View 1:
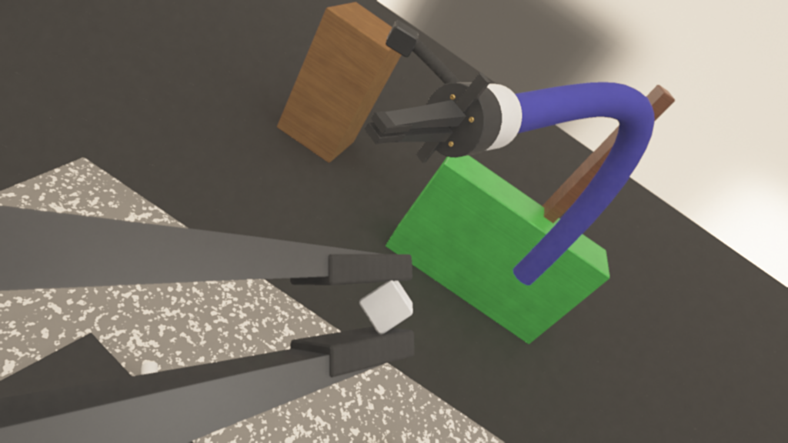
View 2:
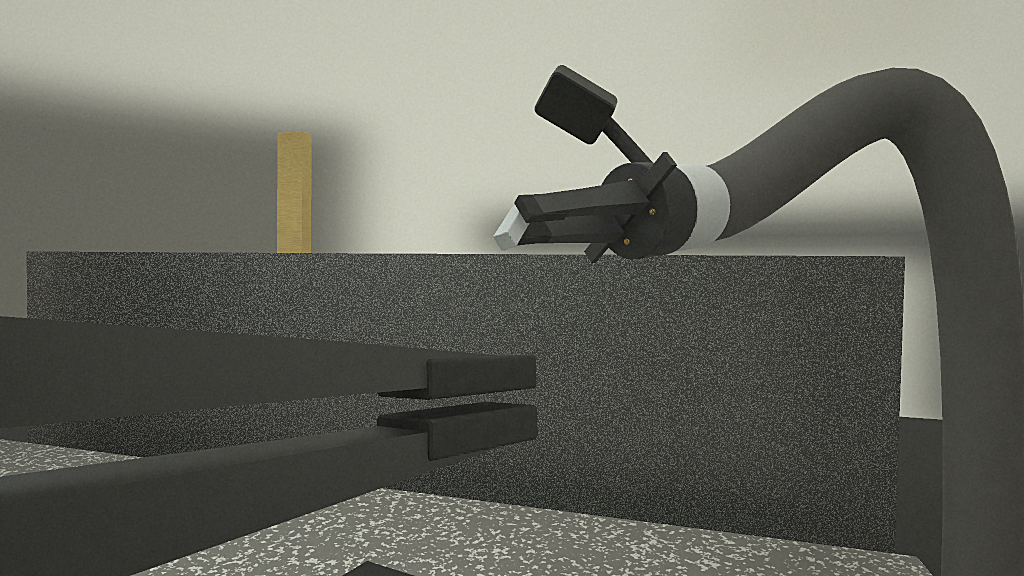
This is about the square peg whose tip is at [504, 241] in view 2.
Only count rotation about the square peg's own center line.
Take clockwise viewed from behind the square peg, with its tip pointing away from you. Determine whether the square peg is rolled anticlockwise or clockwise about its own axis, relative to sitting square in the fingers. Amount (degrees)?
31.9 deg anticlockwise

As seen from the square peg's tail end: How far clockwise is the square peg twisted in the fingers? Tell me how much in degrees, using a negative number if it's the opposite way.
-31.9

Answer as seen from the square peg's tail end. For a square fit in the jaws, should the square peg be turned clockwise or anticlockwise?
clockwise

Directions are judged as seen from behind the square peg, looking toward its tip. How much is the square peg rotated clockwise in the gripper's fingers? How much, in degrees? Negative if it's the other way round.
-31.9

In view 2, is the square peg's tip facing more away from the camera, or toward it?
toward
